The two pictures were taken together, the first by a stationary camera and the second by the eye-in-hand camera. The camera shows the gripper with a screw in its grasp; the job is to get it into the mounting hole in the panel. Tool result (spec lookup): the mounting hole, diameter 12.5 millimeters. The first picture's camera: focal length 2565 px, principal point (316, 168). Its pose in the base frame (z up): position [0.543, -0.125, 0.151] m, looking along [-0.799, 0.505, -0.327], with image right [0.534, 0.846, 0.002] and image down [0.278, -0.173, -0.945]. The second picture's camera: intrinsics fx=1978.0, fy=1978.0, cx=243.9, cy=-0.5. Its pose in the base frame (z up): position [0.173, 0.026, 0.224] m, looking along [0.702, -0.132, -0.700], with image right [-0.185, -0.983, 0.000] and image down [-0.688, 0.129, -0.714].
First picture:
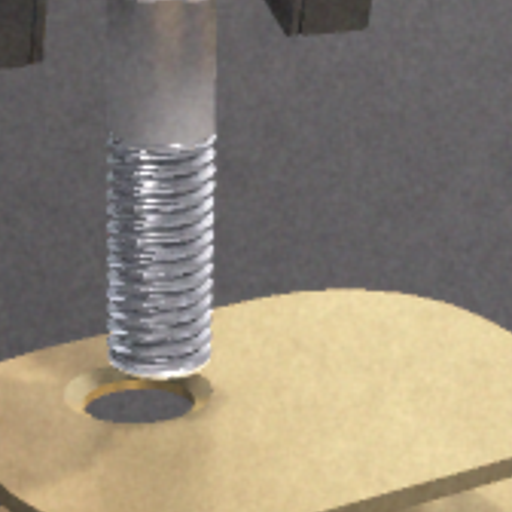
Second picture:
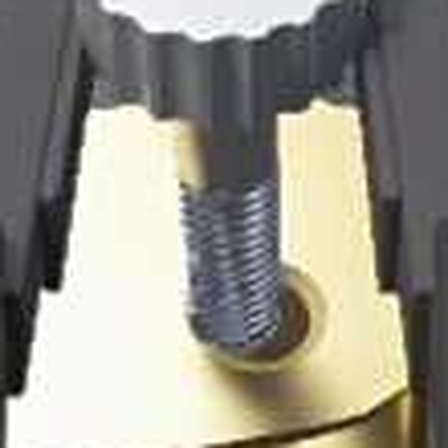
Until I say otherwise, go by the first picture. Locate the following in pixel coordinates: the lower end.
(159, 358)

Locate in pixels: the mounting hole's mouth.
(138, 392)

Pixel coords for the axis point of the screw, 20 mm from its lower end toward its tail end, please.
(160, 191)

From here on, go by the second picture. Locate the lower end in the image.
(231, 314)

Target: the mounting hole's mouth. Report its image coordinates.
(258, 313)

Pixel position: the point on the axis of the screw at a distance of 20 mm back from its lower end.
(227, 199)

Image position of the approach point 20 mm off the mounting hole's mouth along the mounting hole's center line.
(259, 204)

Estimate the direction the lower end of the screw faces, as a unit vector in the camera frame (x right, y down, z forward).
[0.02, 0.74, 0.68]

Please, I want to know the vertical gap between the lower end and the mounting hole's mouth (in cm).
0.27 cm

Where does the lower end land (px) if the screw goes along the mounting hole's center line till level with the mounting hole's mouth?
(231, 328)

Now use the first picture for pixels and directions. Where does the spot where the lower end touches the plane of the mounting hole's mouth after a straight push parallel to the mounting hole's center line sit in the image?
(159, 380)

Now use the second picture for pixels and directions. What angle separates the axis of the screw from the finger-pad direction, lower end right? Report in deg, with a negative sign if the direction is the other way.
1

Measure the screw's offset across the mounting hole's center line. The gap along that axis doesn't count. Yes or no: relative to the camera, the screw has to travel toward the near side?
No

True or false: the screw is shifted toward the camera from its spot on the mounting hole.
True
